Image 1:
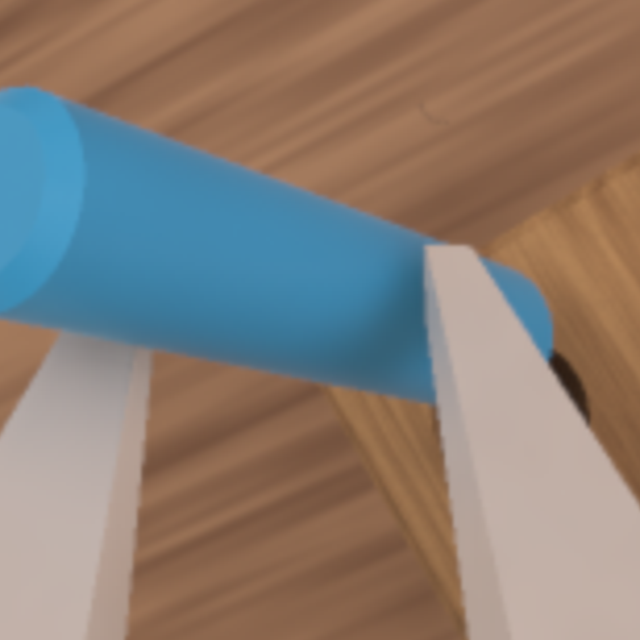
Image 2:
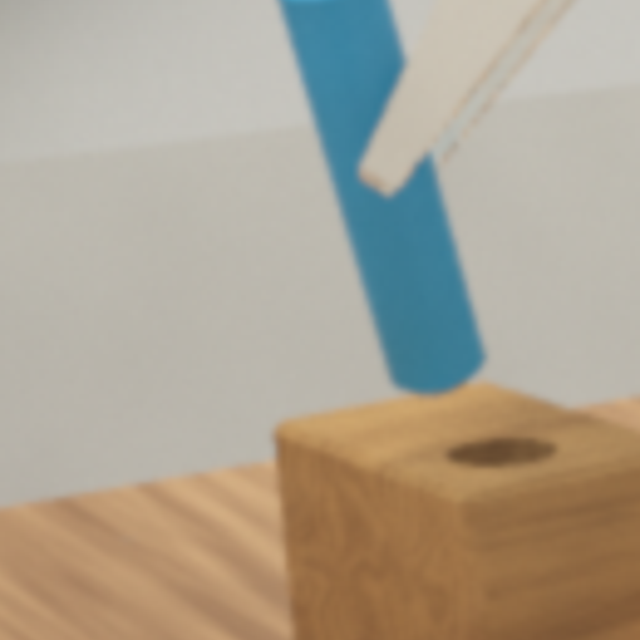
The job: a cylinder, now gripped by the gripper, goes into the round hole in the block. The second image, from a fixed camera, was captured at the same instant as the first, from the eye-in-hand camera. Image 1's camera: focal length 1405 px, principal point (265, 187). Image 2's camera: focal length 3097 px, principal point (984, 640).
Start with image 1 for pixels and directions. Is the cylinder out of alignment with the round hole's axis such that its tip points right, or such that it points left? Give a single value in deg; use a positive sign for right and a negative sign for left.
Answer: +19

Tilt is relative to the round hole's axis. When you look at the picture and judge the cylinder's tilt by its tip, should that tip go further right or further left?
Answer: The tip should go further left.

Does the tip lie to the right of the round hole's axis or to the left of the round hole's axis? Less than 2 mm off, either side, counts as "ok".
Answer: ok

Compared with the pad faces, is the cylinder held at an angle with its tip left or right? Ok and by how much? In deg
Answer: right, 36°

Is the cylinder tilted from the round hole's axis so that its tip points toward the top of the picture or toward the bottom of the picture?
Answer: down

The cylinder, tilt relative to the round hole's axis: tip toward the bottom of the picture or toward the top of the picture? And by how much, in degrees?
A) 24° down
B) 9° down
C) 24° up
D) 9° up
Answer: B

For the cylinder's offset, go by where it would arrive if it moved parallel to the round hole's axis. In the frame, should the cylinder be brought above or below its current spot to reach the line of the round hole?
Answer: Below

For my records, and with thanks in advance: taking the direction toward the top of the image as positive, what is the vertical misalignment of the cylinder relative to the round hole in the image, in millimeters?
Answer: +9.8 mm
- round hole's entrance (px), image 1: (508, 414)
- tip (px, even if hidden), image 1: (491, 340)
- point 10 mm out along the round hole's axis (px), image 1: (497, 420)
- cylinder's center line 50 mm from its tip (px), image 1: (234, 266)
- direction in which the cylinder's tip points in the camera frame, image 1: [0.60, 0.22, 0.77]
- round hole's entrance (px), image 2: (501, 452)
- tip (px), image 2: (439, 374)
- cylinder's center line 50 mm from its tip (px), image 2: (370, 129)
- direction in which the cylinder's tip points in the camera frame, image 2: [0.12, 0.77, 0.62]
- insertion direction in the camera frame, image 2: [0.02, 0.95, 0.31]
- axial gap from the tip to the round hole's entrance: 15.0 mm
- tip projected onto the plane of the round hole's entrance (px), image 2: (446, 455)
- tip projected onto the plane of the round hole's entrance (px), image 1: (509, 337)
